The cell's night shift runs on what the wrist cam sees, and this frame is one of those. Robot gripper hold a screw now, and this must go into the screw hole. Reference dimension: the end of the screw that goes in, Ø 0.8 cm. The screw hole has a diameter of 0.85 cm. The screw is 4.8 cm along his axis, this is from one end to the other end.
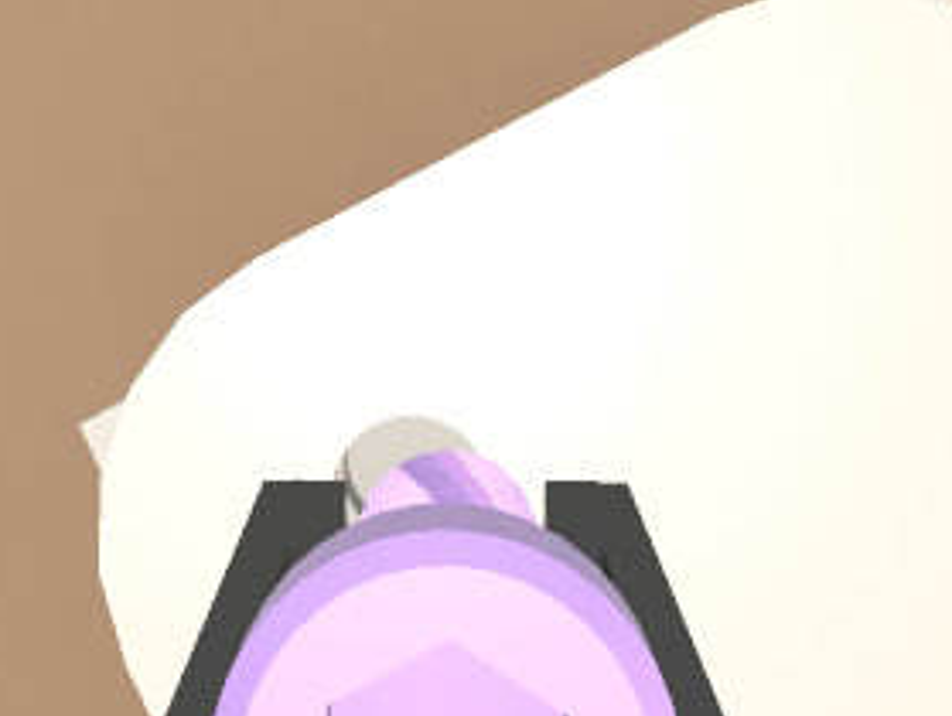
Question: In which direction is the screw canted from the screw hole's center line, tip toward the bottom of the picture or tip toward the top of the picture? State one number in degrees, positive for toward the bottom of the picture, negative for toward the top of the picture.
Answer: -0.1
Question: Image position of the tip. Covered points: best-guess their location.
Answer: (447,541)
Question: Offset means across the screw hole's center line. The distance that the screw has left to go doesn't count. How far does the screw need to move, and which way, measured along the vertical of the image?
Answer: 1 mm toward the bottom
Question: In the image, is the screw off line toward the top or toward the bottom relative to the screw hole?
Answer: Toward the top
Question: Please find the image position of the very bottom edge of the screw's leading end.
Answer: (447,633)
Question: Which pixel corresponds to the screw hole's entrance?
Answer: (410,497)
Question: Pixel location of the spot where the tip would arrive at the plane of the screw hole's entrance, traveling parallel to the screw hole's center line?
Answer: (447,478)
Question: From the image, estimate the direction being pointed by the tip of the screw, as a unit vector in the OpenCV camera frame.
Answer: [0.01, 0.18, 0.98]
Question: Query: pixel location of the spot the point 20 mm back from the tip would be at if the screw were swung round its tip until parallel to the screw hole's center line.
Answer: (448,613)
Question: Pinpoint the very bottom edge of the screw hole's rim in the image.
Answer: (410,580)
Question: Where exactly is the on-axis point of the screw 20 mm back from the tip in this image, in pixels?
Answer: (446,614)
